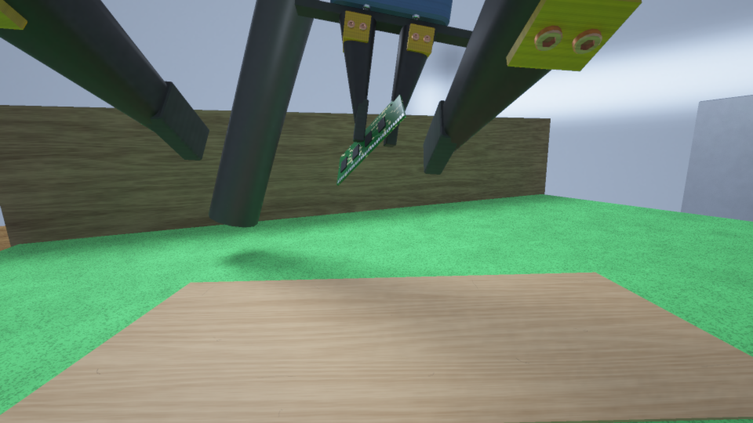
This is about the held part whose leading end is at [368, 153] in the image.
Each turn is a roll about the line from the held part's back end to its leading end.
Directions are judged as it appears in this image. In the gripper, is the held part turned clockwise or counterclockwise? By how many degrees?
clockwise, 32 degrees
